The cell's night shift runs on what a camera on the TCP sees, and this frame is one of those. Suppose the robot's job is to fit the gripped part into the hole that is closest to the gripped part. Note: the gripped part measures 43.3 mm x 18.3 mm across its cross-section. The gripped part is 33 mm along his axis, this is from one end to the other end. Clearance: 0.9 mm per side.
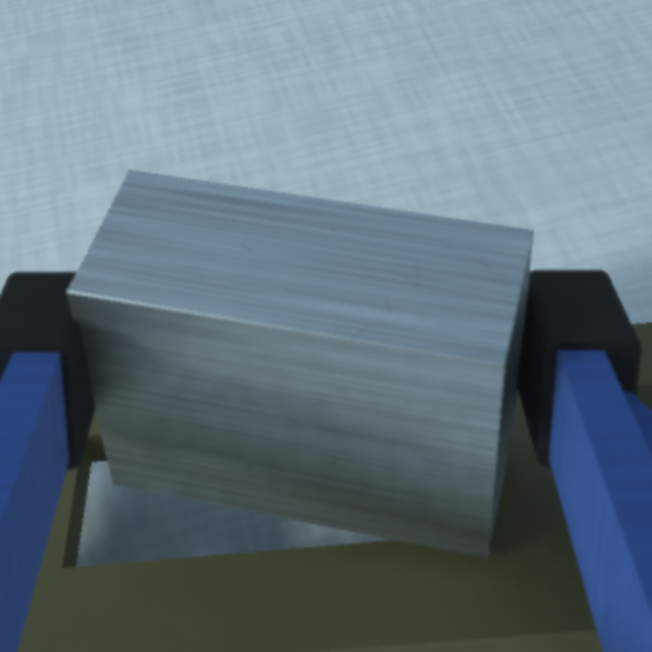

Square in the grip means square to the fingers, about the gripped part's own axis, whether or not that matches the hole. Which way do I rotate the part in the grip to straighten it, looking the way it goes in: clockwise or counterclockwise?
counterclockwise

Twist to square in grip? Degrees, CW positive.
-15°

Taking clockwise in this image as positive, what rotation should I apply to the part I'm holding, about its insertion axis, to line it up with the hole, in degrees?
-15°

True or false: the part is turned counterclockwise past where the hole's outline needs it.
False

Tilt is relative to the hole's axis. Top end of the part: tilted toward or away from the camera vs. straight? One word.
toward

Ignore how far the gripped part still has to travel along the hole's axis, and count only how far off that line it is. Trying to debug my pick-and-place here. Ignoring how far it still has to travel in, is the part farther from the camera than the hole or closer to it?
Closer

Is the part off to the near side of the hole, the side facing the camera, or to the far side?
near

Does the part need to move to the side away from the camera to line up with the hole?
Yes

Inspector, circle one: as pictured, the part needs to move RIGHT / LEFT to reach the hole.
Left

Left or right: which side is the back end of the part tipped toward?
Right
